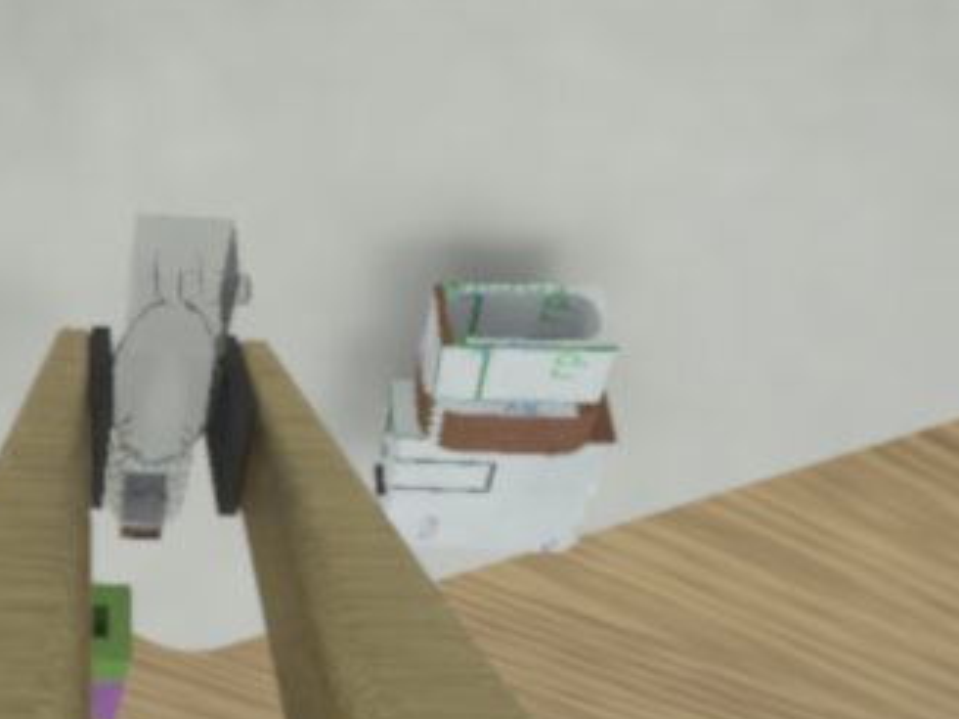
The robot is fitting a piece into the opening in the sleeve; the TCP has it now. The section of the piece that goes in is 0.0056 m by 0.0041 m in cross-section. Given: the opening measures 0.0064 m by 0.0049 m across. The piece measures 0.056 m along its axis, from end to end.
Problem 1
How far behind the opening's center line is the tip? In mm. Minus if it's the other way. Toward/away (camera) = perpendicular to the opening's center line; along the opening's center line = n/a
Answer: 3.5

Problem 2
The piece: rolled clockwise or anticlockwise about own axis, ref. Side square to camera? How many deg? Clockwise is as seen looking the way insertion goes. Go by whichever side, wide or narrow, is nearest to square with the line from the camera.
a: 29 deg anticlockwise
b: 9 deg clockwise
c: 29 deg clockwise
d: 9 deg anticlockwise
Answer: d

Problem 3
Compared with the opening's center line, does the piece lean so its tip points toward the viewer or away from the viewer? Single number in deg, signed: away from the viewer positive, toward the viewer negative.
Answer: -3

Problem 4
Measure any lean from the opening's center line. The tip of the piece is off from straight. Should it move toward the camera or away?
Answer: away

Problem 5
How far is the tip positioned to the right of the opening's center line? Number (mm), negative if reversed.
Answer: 4.6

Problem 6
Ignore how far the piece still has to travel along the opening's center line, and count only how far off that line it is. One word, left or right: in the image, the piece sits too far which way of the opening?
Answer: right
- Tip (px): (139, 526)
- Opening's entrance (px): (87, 620)
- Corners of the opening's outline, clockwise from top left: (67, 603), (109, 605), (108, 637), (65, 636)
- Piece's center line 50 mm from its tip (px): (180, 283)
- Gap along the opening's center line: 25.8 mm
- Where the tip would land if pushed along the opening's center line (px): (121, 604)
